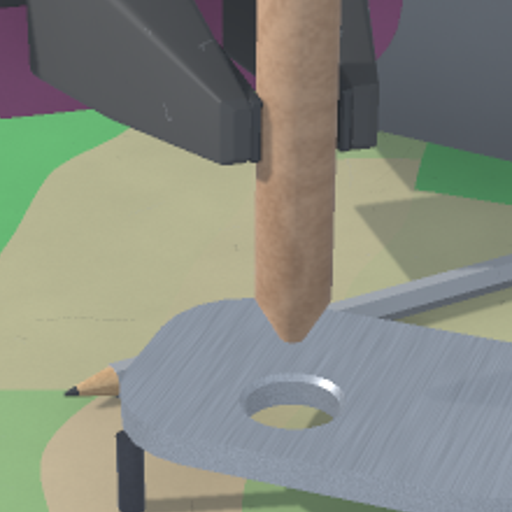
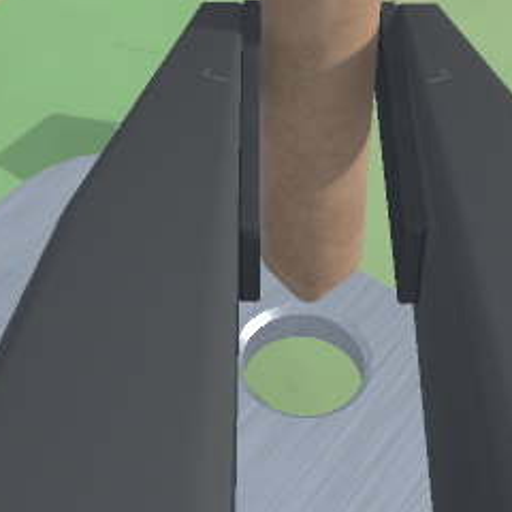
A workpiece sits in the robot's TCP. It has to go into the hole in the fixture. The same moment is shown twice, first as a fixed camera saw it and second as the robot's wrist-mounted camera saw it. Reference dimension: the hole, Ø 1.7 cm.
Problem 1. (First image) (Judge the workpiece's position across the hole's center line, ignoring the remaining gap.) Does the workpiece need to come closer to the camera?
No.
